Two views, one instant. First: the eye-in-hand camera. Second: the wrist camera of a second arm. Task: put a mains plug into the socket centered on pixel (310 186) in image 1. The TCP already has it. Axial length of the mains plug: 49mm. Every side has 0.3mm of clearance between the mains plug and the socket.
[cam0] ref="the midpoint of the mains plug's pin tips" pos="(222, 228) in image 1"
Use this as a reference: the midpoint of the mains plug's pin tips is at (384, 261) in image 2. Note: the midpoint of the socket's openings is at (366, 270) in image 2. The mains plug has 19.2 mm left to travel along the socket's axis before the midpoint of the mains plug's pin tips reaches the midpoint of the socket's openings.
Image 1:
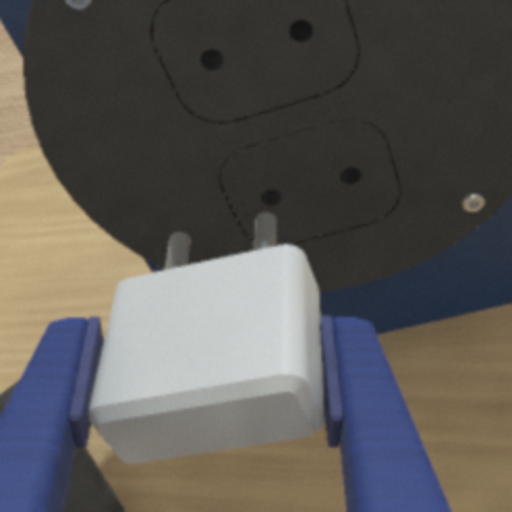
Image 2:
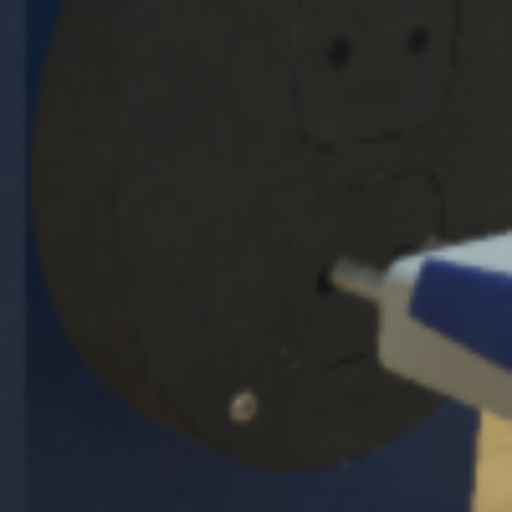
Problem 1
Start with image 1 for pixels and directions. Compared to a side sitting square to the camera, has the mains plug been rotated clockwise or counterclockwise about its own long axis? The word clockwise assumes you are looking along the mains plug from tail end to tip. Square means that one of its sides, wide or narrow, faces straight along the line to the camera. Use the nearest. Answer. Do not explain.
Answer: counterclockwise
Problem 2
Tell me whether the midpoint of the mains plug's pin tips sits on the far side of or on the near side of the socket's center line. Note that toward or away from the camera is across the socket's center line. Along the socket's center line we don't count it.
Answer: near side
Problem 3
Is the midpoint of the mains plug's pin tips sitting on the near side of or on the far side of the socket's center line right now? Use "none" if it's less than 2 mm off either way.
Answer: near side
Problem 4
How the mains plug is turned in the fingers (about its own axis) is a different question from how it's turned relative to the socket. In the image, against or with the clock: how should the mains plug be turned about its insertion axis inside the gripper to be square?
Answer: with the clock
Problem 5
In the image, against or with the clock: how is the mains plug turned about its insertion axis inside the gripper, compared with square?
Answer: against the clock
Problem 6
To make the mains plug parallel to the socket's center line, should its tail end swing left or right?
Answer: right
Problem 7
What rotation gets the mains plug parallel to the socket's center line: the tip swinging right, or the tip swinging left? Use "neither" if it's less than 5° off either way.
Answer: neither
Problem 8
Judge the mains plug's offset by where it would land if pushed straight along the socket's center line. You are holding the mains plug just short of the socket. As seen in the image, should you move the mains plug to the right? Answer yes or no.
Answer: Yes
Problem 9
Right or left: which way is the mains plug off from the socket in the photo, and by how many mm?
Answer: Left, 19.6 mm
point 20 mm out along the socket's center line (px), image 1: (317, 245)
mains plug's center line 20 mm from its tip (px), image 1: (216, 299)
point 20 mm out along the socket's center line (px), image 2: (456, 302)
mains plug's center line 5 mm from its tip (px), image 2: (408, 270)
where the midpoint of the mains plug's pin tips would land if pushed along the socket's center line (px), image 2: (295, 230)
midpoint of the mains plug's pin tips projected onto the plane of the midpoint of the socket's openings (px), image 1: (224, 173)
